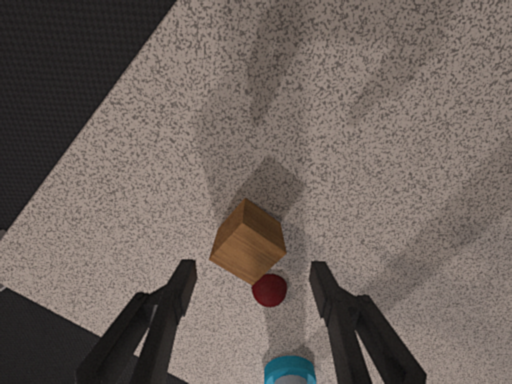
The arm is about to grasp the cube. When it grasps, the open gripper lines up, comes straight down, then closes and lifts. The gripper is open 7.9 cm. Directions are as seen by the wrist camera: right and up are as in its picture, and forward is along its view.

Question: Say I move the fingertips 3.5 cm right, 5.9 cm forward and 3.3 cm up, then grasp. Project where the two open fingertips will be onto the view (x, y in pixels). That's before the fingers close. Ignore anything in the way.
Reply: (249, 212) and (329, 213)

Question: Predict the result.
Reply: A finger hits the cube on the way in.

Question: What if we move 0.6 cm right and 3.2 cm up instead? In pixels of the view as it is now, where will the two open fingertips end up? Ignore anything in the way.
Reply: (205, 223) and (318, 224)

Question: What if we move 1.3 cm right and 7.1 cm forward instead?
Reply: (229, 243) and (304, 244)

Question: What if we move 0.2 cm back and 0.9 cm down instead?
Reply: (195, 282) and (310, 284)

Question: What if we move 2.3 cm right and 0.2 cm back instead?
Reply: (229, 269) and (343, 270)

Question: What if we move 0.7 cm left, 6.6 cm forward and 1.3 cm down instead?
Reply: (208, 257) and (285, 258)

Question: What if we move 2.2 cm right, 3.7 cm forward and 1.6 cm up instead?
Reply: (233, 235) and (323, 236)

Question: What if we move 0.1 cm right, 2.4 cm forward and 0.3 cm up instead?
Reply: (206, 254) and (303, 255)
